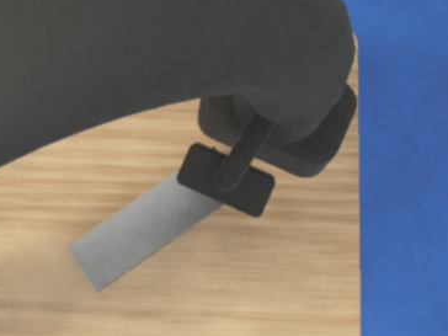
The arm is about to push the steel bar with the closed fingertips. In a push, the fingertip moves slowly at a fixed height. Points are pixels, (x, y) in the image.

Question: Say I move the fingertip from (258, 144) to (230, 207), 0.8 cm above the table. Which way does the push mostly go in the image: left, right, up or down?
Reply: down

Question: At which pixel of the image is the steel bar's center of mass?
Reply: (156, 219)

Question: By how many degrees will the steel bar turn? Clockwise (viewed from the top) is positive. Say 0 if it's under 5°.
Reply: 12
